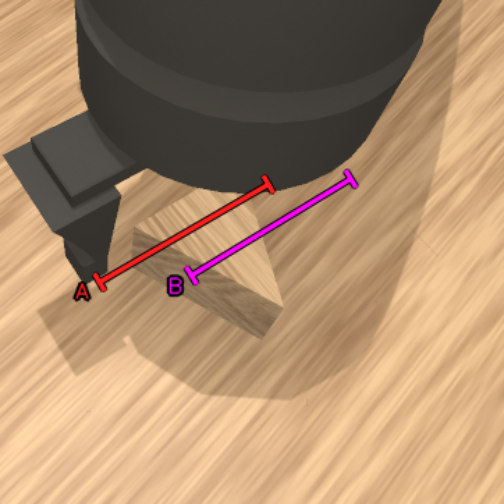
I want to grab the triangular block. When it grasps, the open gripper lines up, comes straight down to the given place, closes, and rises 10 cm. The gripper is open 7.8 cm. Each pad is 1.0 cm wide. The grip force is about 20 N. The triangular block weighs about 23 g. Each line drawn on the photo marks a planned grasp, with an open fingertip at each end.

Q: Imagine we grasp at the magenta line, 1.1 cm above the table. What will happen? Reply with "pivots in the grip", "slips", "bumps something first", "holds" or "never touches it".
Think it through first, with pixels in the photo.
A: Open fingertips: (191, 275) and (350, 178)
Way in: a finger hits the triangular block at (206, 266).
Answer: bumps something first
